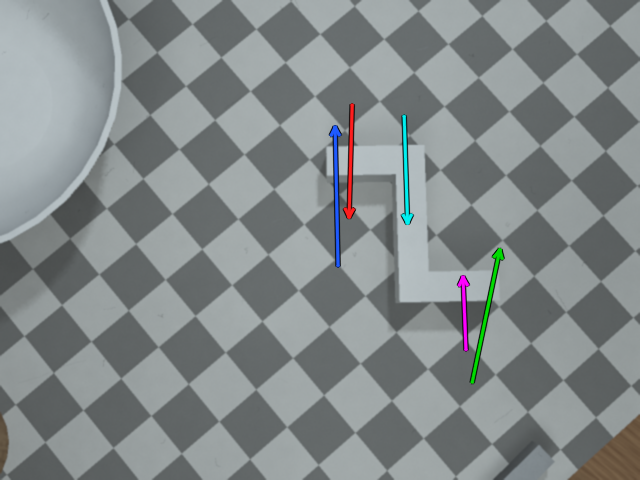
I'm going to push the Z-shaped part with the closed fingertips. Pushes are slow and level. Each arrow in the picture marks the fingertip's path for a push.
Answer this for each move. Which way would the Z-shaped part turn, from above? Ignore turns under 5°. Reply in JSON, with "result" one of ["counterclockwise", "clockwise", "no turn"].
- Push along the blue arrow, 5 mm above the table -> {"result": "clockwise"}
